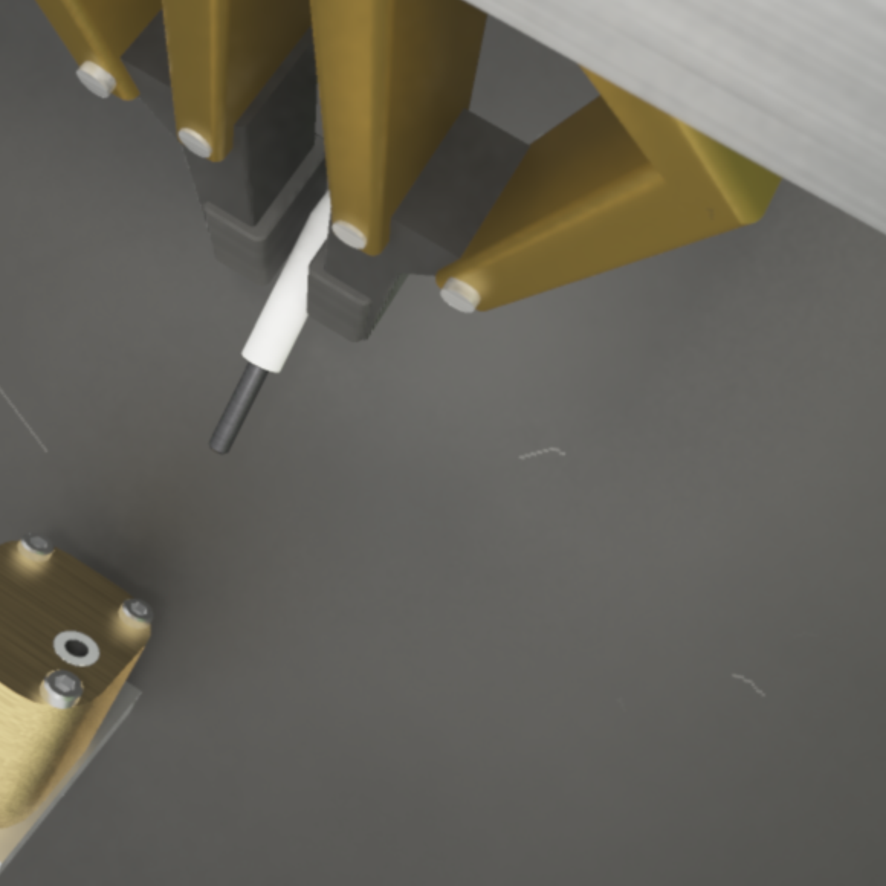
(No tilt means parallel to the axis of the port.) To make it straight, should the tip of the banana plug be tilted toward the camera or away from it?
The tip should be tilted 4° away from the camera.

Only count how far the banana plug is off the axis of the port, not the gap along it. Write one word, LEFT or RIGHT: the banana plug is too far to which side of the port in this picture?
RIGHT

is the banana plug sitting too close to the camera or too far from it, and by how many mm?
too far from the camera, 6.0 mm

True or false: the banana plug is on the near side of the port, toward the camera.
False

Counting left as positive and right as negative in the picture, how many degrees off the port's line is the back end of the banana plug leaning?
3°
